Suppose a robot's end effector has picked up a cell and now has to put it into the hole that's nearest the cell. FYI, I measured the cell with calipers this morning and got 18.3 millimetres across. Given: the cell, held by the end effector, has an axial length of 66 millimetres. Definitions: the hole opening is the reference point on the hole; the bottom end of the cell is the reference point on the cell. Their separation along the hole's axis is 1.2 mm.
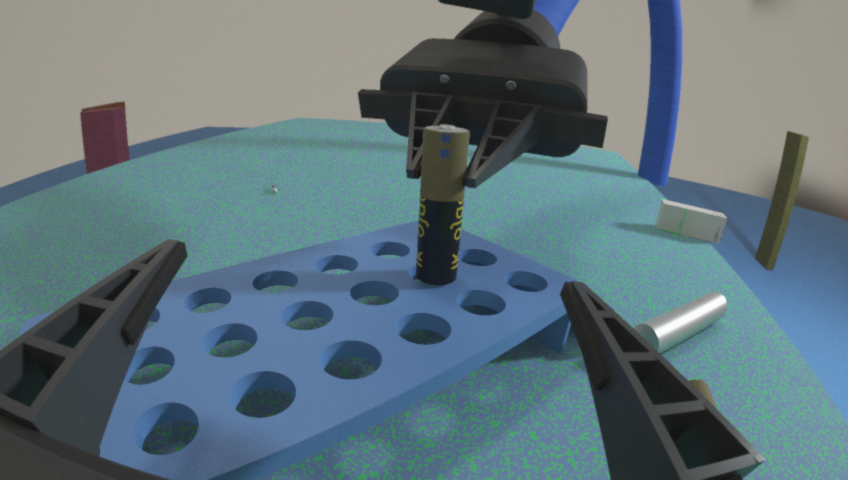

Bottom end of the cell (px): (436, 276)
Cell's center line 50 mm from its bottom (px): (444, 165)
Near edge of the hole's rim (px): (429, 283)
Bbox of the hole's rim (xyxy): [408, 263, 453, 283]
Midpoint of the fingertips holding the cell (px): (440, 178)
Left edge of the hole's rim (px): (408, 271)
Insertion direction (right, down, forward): [-0.06, 0.92, 0.38]
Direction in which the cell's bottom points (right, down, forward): [-0.06, 0.92, 0.38]
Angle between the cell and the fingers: 69 deg
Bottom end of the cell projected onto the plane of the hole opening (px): (435, 278)
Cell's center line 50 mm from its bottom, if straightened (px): (445, 165)
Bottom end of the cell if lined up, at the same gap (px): (431, 270)
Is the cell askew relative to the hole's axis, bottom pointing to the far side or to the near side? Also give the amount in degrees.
0 deg
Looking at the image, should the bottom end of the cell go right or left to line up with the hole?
Left
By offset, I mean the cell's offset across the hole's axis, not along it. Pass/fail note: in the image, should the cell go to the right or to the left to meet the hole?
To the left
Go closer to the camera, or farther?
Farther.
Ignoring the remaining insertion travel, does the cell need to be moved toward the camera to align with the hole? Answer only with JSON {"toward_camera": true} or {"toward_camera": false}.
{"toward_camera": false}
